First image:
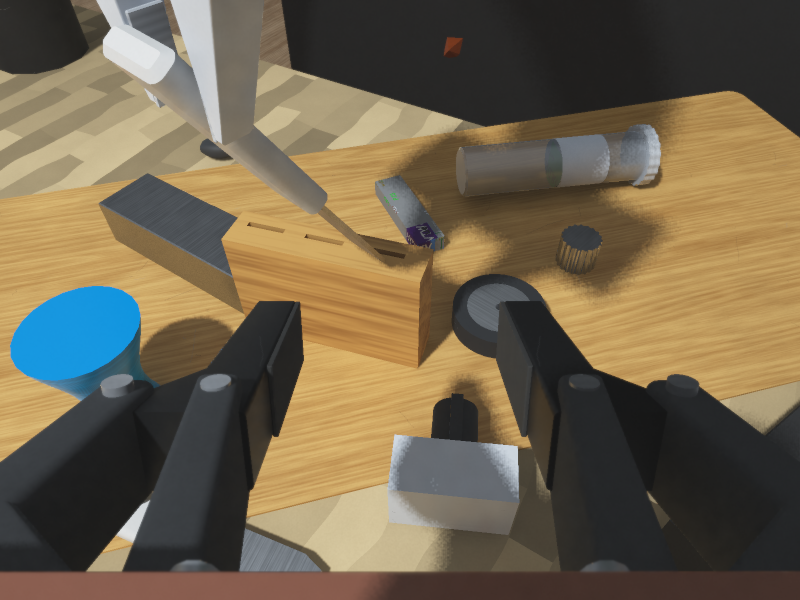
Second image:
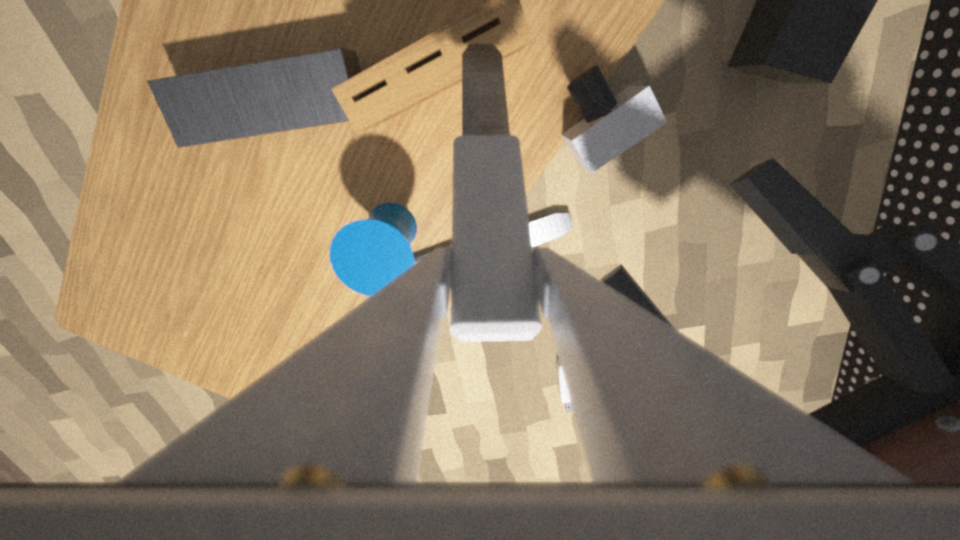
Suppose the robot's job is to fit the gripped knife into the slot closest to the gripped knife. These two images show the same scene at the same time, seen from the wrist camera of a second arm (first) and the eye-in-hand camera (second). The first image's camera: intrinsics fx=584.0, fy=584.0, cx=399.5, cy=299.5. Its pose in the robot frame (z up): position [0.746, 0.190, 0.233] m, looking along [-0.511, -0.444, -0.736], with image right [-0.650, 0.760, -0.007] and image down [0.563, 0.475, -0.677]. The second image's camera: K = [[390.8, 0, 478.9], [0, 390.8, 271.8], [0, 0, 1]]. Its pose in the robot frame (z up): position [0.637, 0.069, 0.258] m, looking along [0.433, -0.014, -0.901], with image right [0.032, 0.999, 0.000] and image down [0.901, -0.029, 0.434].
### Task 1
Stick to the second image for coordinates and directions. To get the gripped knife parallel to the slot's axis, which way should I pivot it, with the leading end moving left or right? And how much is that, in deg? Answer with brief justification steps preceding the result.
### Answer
Leading end at (481, 45)
50 mm back along its center line: (485, 123)
If it were straight, that would be at (482, 30)
The difference has a component of 3.9 px right
At about 3.09 px/mm, that's 3.9 / 3.09 = 1.3 mm
Its tail end leans asin(1.3 / 50) = 1° that way, so its leading end points left
=> right, 1°
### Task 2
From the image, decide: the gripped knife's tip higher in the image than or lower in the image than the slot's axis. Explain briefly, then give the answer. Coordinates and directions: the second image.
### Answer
Leading end at (481, 45), slot at (480, 30)
Gap along the axis ≈ 1.6 mm
Pushed straight in, it lands at (481, 45)
Its miss has a component of 15.2 px down in the image
Scale that way ≈ 2.8 px/mm
Offset = 15.2 / 2.8 = 5.4 mm
=> lower
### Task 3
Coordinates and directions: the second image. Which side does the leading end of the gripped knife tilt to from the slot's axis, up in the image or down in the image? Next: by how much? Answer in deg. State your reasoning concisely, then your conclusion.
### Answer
Leading end at (481, 45)
50 mm back along its center line: (485, 123)
If it were straight, that would be at (482, 30)
The difference has a component of 92.6 px down in the image
At about 3.44 px/mm, that's 92.6 / 3.44 = 26.9 mm
Its tail end leans asin(26.9 / 50) = 33° that way, so its leading end points up in the image
=> up, 33°
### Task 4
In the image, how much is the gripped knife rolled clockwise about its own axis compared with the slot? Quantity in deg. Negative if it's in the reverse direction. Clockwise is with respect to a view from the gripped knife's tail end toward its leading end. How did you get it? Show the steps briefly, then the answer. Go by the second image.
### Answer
Across its leading end, its midline runs from (468, 45) to (493, 45)
Matched to the slot, that would run from (470, 50) to (492, 39)
So it's rolled about 25° clockwise
=> +25
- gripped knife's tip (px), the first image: (375, 256)
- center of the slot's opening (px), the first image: (385, 252)
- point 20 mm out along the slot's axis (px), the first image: (383, 214)
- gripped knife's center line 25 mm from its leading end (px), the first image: (349, 233)
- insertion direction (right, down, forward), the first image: [0.01, 0.68, 0.74]
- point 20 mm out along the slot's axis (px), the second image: (481, 23)
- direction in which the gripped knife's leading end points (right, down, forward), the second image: [-0.03, -0.85, 0.53]
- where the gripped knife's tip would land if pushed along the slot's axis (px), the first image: (376, 259)
